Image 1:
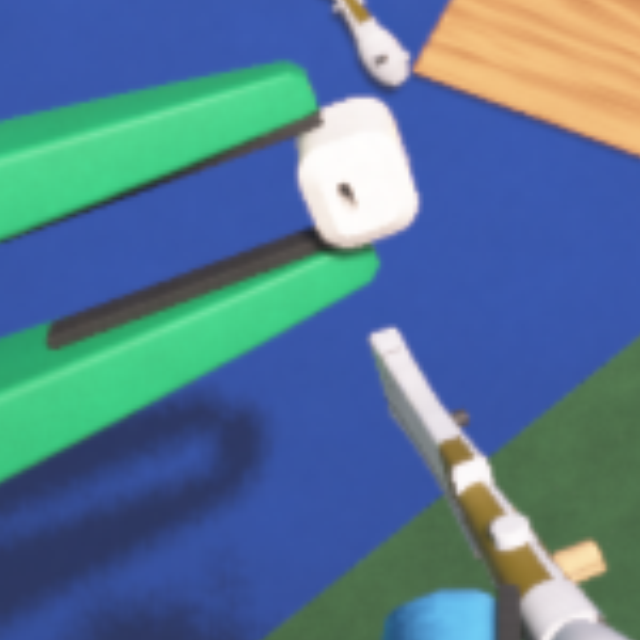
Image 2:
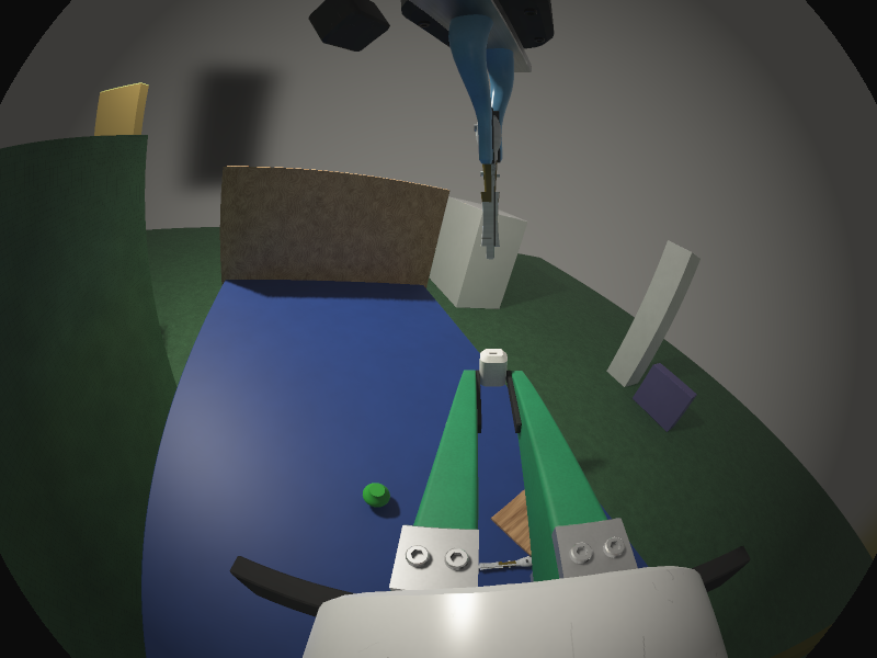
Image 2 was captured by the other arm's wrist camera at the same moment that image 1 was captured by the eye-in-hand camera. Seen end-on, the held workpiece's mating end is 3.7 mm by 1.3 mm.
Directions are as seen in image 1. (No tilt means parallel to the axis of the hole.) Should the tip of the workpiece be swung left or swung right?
It should be swung right.
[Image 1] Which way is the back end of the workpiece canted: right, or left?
It's canted right.
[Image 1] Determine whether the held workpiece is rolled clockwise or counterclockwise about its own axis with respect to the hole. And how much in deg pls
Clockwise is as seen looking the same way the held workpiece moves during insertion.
Hard to tell from this view: probably between 19° clockwise and 15° counterclockwise. A closer look or another angle would help.
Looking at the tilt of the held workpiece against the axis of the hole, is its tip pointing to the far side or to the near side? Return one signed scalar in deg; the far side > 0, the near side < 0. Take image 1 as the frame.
2
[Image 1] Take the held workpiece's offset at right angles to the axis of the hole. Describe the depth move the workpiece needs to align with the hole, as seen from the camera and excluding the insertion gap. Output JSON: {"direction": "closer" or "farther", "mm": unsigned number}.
{"direction": "farther", "mm": 3}
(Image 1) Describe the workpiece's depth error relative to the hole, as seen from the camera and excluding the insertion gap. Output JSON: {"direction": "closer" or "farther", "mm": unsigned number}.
{"direction": "closer", "mm": 3}
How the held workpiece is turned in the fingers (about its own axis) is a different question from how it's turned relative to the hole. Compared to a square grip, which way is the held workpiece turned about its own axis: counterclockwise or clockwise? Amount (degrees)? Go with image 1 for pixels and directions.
Can't tell exactly from this view: somewhere between 6° clockwise and 27° counterclockwise. I'd look again from closer, or from another side.
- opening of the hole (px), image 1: (347, 198)
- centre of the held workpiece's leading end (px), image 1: (377, 347)
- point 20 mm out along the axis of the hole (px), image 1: (356, 267)
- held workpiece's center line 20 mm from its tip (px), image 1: (443, 449)
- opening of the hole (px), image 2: (493, 353)
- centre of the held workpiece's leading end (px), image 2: (490, 259)
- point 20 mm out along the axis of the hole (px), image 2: (495, 314)
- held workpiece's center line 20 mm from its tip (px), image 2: (490, 213)
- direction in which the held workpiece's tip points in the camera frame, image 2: [0.00, 0.97, 0.23]
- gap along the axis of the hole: 45 mm
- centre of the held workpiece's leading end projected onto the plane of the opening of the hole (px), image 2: (487, 351)
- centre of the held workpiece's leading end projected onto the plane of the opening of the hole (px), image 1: (353, 171)
